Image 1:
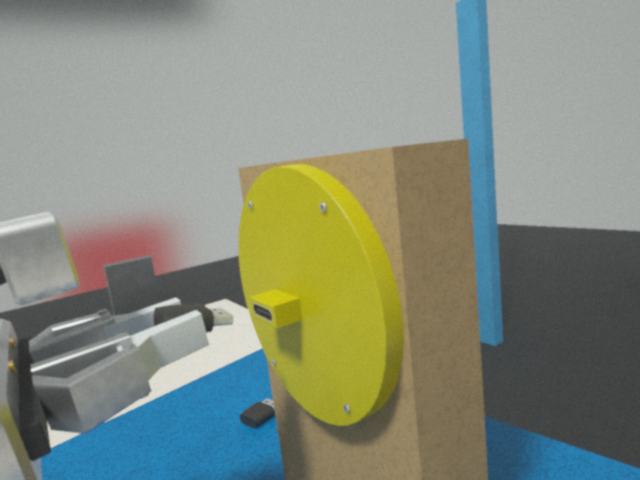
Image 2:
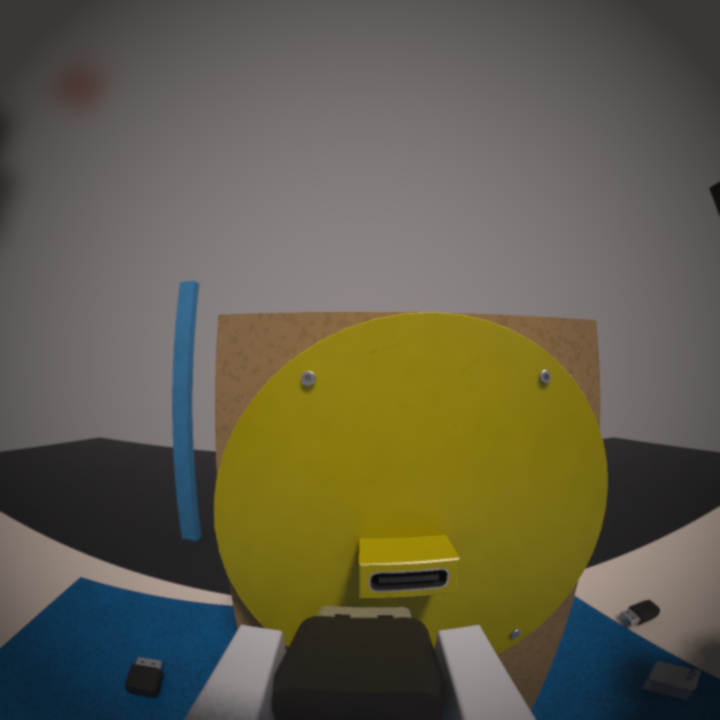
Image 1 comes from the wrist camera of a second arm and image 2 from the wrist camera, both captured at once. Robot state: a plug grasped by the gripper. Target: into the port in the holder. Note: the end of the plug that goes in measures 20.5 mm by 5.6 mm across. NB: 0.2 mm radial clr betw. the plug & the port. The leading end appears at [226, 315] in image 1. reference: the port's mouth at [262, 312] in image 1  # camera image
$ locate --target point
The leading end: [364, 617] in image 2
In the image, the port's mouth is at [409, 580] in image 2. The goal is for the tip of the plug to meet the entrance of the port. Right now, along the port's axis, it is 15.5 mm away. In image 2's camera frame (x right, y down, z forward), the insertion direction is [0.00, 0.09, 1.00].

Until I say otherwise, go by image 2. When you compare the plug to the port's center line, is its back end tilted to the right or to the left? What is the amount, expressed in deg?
Left, 1°
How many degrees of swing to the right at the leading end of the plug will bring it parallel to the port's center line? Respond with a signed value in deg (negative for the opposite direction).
-1
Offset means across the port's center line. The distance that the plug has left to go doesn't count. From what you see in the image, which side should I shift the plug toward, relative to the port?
The right
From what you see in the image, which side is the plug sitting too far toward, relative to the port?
The left
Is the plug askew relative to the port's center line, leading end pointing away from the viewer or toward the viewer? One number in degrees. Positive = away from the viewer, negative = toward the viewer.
13
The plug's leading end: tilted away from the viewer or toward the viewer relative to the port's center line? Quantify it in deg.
Away, 13°
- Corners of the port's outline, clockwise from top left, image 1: [253, 303], [270, 310], [272, 321], [254, 313]
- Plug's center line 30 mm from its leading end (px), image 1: [169, 320]
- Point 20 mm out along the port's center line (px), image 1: [227, 323]
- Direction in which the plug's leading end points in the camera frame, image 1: [0.84, 0.02, 0.54]
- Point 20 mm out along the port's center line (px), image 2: [421, 625]
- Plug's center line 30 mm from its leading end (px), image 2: [358, 695]
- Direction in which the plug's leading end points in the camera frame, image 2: [0.04, 0.30, 0.95]
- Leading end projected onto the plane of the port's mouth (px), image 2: [363, 582]
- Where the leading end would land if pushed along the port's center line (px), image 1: [252, 307]
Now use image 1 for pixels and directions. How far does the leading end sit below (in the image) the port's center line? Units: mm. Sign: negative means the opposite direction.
-4
